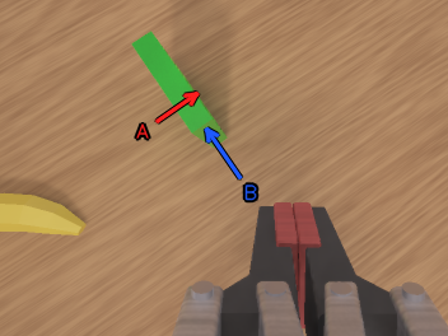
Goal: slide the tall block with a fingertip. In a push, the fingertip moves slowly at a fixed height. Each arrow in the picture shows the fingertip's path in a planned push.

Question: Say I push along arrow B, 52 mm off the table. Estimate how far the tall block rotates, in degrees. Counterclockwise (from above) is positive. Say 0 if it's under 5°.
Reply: 0
